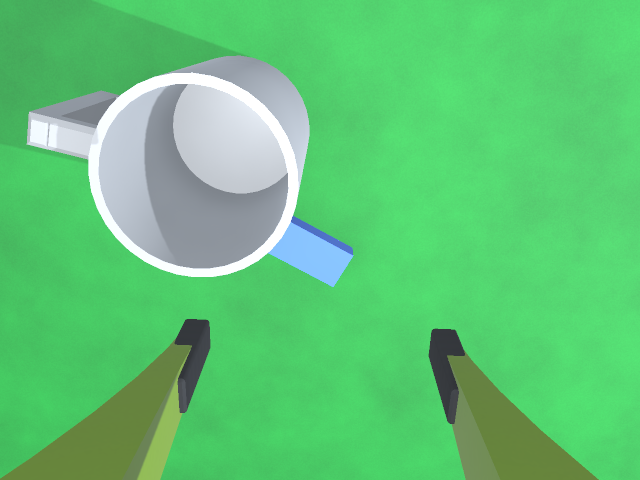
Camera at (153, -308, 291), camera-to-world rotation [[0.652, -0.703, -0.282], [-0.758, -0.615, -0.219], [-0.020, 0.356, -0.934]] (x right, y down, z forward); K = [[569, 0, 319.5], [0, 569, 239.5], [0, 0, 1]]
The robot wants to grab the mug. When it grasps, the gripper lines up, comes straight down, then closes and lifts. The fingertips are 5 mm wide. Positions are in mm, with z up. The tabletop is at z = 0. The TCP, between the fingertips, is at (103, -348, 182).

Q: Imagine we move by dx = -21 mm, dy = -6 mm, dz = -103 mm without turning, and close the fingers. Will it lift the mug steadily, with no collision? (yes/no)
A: no
